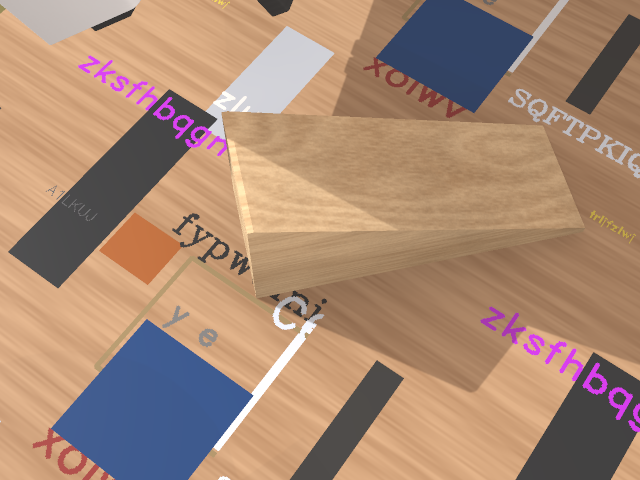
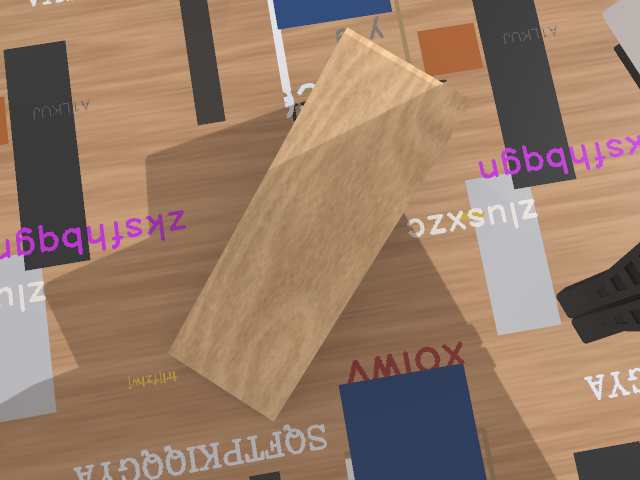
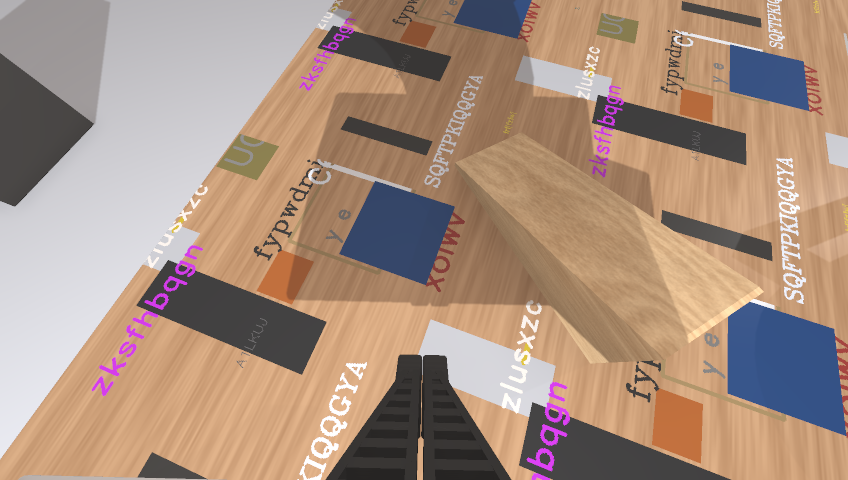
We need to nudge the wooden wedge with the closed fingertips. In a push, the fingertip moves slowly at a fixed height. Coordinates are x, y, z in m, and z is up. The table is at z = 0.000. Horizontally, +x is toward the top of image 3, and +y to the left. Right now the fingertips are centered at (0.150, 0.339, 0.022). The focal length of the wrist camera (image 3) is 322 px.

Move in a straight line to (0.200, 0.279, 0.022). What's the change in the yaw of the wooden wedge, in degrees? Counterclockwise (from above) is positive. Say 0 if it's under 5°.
-14

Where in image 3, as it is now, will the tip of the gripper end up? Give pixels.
(559, 242)

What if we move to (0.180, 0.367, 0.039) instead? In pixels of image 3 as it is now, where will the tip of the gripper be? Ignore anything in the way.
(345, 275)

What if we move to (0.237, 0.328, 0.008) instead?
(443, 184)
